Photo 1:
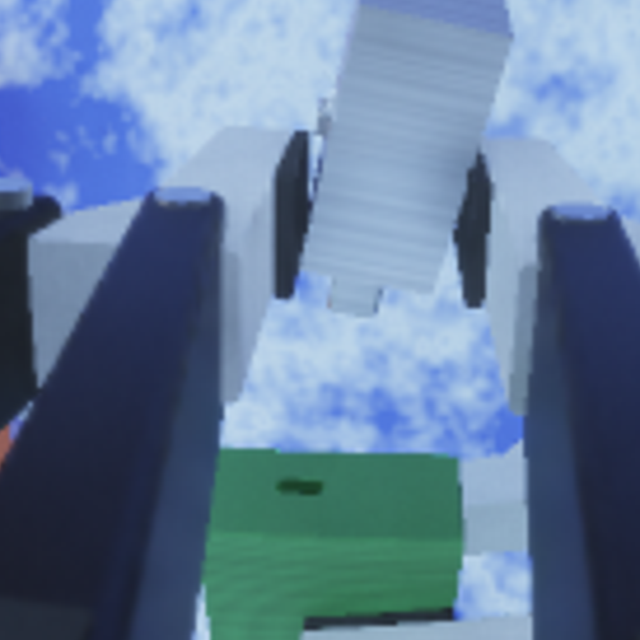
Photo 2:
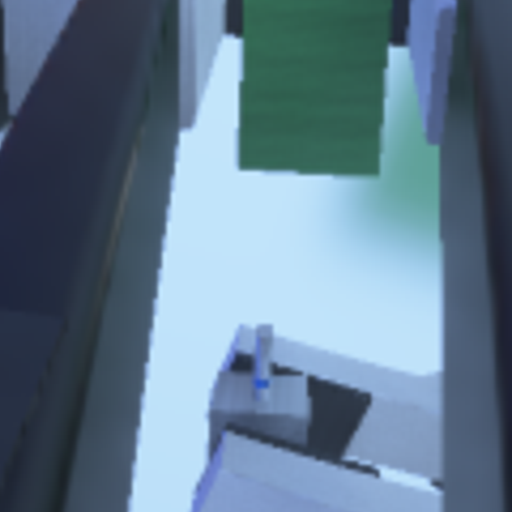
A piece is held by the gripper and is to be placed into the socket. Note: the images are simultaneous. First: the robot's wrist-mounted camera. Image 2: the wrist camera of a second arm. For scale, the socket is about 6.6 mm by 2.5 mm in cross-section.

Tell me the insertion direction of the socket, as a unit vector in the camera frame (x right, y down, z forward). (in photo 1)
[-0.03, 0.87, 0.50]

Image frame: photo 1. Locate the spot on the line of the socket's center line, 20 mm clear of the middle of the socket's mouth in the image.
(297, 382)

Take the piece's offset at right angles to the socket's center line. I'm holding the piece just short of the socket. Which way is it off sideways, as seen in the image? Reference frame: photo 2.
Left.

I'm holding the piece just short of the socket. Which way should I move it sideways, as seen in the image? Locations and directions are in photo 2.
Right.

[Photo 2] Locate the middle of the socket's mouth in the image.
(303, 120)

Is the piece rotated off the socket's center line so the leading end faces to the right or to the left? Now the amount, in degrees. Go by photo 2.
0°

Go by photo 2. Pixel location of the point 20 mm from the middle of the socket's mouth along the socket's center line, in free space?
(295, 254)

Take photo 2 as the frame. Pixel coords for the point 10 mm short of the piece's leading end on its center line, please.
(260, 395)

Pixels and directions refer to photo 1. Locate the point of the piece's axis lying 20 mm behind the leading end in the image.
(387, 174)

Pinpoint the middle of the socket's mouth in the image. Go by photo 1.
(300, 486)

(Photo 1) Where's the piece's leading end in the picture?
(351, 309)

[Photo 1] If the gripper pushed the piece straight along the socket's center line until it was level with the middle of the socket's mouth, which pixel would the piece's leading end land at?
(347, 468)

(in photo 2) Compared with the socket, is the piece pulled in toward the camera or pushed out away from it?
Pulled in

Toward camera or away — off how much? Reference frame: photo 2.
6.3 mm toward the camera.

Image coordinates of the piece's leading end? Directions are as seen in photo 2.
(264, 330)

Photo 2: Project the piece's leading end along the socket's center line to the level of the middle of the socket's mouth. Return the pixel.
(274, 133)

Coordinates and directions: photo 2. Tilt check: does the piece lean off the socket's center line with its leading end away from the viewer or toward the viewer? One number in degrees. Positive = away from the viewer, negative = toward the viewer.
11

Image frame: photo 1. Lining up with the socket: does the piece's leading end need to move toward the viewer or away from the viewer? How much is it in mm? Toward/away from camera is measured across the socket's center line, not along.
3.2 mm toward

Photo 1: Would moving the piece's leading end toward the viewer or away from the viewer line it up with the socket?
toward
